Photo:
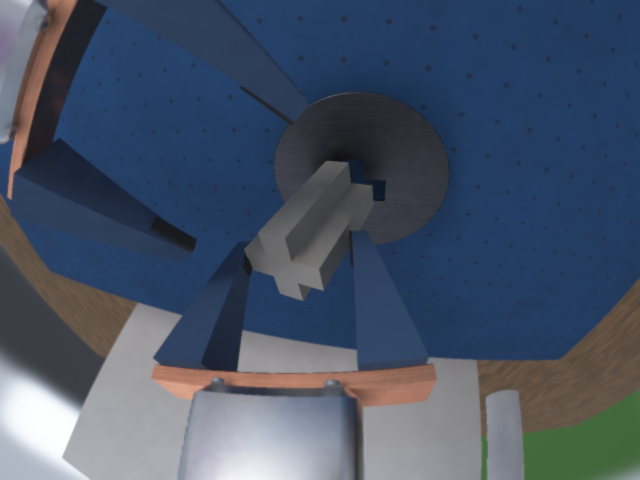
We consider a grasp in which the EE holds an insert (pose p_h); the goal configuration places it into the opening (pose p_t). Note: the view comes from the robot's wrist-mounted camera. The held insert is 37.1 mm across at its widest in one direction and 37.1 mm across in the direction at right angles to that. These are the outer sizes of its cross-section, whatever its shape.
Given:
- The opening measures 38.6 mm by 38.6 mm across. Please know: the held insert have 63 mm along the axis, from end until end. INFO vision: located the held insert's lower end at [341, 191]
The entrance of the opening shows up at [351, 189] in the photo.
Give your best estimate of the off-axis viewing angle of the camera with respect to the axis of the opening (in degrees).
33
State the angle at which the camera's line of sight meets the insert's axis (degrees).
40
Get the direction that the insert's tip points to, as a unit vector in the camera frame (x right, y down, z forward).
[0.44, -0.62, 0.65]
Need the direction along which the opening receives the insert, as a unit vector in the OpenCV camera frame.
[0.18, -0.67, 0.72]
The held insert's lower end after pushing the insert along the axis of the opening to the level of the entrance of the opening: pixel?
[342, 185]
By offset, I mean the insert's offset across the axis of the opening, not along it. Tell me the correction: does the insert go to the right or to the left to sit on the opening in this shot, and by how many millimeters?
To the right, 5.7 millimeters
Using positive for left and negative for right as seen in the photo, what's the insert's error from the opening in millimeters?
+5.7 mm
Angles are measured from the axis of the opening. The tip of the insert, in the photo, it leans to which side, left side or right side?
right
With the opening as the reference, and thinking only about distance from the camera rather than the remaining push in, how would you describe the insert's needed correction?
Further from the camera
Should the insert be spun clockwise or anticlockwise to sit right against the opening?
clockwise
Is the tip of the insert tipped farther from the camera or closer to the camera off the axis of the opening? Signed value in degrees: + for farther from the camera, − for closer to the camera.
-3
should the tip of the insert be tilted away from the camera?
yes
